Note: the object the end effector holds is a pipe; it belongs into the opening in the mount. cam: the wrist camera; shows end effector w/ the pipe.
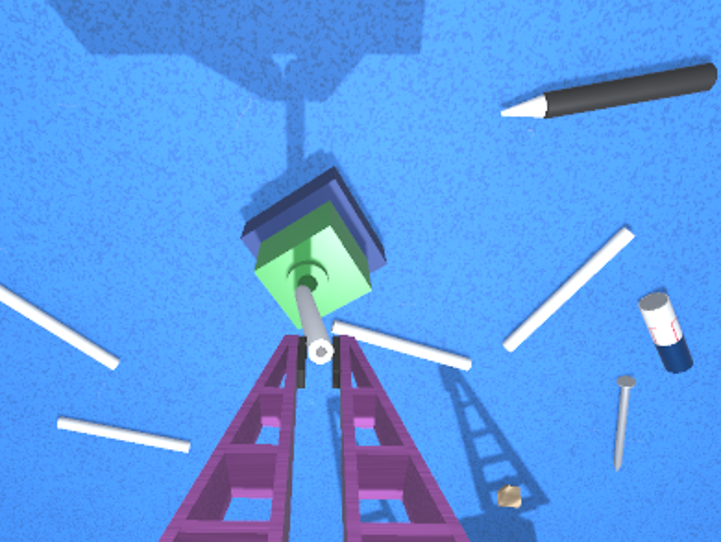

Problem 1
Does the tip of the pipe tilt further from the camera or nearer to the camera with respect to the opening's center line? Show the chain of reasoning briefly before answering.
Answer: If it were straight, the pipe would be seen about 29° from end-on
It's seen about 12° from end-on
Its back end leans 29 - 12 = 17° nearer to the camera, so its tip points further from the camera
Answer: Further
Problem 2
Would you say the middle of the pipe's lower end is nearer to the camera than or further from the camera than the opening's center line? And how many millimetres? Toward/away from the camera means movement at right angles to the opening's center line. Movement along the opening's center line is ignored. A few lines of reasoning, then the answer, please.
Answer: Tip at (302, 293), opening at (307, 283)
Gap along the axis ≈ 1.3 mm
Pushed straight in, it lands at (303, 292)
Its miss has a component of 8.9 px further from the camera
Scale that way ≈ 2.07 px/mm
Offset = 8.9 / 2.07 = 4.3 mm
Answer: Further, 4.3 mm
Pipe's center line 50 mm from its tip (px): (311, 322)
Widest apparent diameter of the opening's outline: 20 px
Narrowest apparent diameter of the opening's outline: 18 px
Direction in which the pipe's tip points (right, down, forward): [-0.08, -0.31, 0.95]
